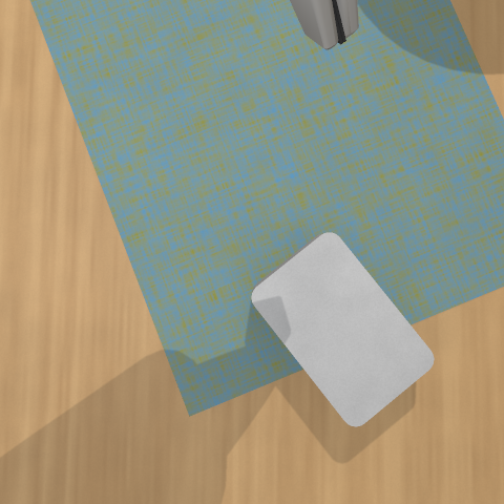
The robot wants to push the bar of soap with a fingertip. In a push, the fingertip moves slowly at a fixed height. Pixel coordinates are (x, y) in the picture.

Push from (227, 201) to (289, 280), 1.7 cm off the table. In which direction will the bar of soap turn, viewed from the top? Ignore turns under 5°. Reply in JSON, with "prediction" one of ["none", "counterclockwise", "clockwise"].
{"prediction": "none"}
